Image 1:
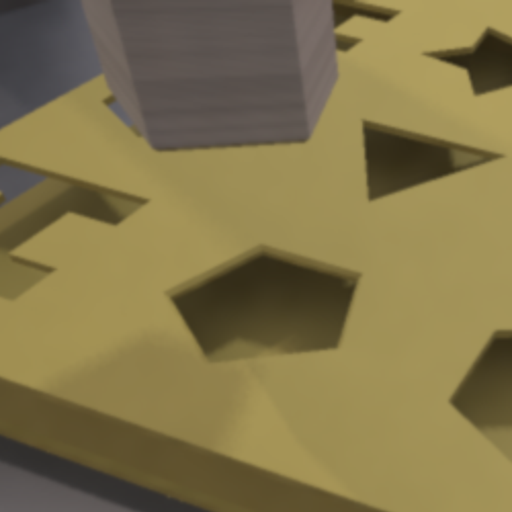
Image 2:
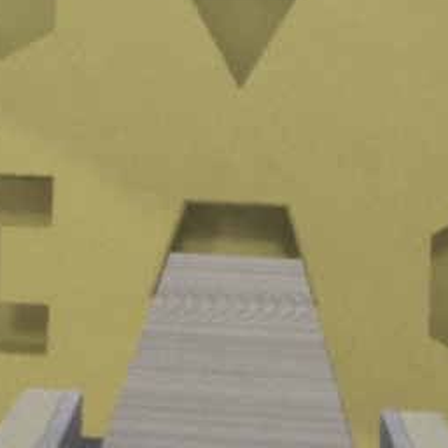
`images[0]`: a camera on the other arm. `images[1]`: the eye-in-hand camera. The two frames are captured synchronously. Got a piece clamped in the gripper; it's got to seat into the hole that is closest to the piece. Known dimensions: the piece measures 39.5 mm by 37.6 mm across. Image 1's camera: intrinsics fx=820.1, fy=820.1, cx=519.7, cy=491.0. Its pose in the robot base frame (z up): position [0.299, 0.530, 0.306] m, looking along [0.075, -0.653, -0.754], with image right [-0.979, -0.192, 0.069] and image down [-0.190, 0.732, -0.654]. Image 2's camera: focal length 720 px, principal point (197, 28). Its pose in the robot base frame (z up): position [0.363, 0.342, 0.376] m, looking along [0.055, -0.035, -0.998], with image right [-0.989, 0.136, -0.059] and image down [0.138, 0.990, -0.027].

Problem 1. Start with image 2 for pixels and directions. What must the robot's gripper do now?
It's lined up and straight, so guide it straight in.
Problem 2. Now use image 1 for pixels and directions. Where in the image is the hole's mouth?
(267, 301)
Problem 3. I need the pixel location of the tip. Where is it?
(229, 104)
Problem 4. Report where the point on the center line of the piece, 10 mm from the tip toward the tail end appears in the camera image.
(217, 43)
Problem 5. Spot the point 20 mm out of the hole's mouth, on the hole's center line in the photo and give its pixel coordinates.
(250, 216)
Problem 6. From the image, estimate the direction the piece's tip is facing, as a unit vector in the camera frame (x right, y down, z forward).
[-0.06, 0.65, 0.75]
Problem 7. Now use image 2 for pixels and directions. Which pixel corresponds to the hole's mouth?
(234, 275)
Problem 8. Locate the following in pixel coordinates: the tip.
(232, 344)
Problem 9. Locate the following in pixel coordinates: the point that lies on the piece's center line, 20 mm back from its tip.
(230, 395)
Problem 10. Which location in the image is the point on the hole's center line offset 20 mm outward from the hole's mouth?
(233, 304)
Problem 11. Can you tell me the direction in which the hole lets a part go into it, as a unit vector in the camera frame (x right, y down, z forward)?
[0.06, 0.03, 1.00]
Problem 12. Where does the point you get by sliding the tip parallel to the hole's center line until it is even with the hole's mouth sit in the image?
(234, 274)
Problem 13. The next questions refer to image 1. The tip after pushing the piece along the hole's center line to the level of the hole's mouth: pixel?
(268, 301)
